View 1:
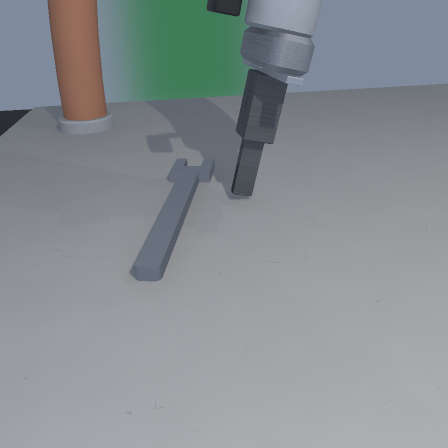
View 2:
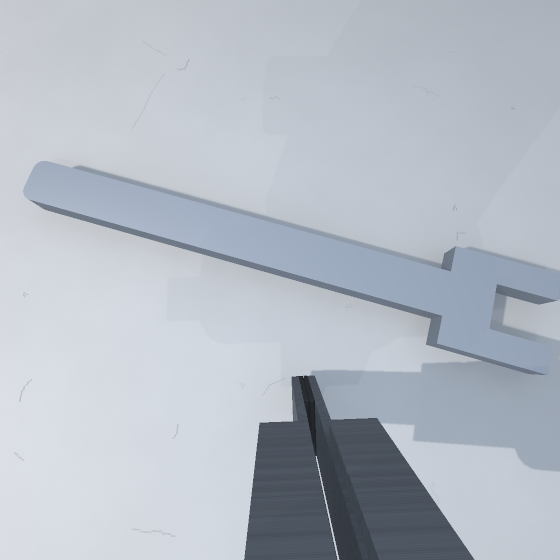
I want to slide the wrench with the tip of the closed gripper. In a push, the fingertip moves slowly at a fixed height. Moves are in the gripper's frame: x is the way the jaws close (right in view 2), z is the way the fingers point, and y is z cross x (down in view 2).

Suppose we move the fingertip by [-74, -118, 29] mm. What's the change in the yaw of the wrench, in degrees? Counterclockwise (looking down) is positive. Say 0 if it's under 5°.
-17

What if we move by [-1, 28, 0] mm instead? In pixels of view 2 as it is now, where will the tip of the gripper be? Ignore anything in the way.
[302, 461]
